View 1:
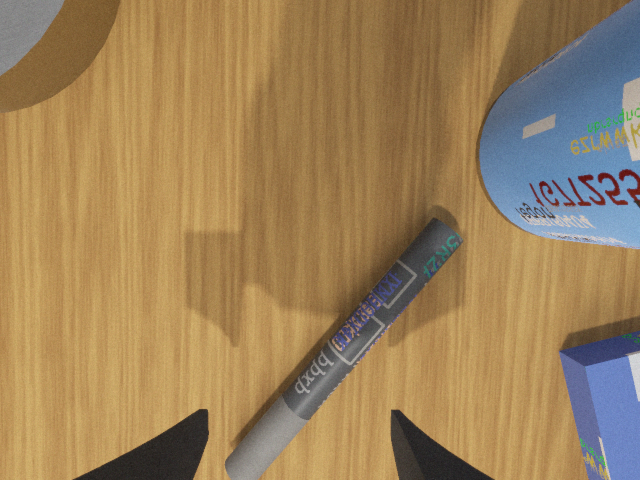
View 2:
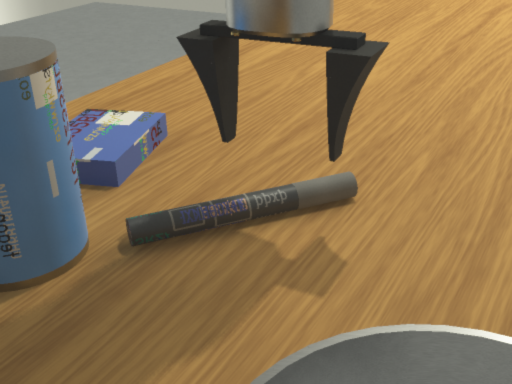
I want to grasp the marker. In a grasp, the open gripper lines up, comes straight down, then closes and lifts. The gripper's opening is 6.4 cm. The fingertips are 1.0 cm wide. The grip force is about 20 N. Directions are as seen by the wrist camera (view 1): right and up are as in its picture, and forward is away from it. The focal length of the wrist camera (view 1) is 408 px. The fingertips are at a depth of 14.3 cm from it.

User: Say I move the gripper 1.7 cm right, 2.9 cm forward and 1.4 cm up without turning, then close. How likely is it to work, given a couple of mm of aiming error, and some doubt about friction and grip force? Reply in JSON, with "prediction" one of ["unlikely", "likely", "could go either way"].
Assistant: {"prediction": "unlikely"}

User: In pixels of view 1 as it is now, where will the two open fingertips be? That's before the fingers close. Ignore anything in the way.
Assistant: (266, 359) and (418, 359)

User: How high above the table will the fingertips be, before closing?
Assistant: 1.3 cm

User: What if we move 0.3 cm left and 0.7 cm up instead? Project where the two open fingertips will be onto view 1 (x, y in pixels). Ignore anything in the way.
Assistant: (198, 402) and (380, 402)

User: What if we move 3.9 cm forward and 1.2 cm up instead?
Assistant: (232, 356) and (375, 356)

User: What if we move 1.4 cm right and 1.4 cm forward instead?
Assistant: (255, 407) and (421, 407)
